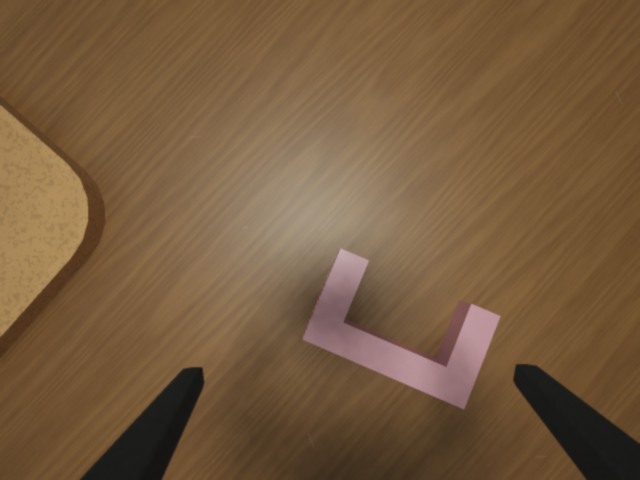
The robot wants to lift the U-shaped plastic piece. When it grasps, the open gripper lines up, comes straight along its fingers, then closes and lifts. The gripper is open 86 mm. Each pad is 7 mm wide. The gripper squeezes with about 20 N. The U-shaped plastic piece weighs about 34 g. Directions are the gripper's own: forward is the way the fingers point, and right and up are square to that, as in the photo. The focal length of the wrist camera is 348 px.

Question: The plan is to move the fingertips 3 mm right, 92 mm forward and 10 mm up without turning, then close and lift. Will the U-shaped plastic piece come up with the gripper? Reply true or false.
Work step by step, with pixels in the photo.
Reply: Open fingertips: [264, 243] and [429, 242]
Their height above the table: 10 mm
Way in: clear.
The fingers overlap it by 8 mm from their tips.
They only catch its edge, so the first finger pushes it aside.
Answer: false
